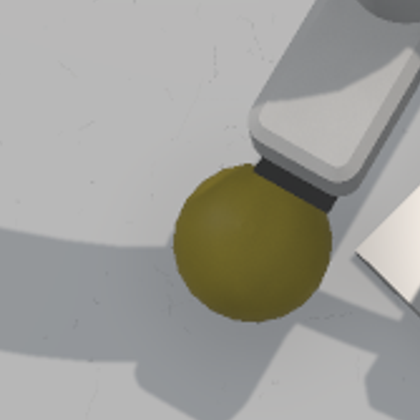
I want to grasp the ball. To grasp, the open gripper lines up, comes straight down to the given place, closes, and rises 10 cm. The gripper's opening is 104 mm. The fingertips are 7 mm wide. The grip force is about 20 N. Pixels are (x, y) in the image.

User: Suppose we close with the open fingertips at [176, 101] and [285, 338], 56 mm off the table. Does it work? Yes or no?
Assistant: No
